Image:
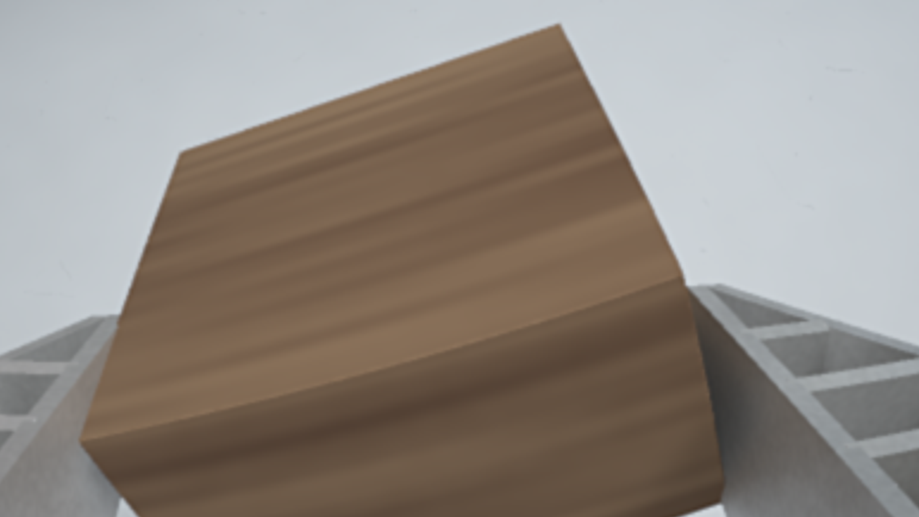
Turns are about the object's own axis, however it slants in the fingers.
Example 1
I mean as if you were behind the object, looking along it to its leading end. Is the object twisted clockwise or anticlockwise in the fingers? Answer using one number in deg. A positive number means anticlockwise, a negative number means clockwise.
17
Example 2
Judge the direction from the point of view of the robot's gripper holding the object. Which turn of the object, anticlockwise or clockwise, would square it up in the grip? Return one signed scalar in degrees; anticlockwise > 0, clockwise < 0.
-17
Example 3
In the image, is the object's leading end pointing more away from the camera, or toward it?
Away
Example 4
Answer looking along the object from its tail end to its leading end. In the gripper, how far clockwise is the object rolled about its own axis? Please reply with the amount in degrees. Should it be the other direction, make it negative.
-17
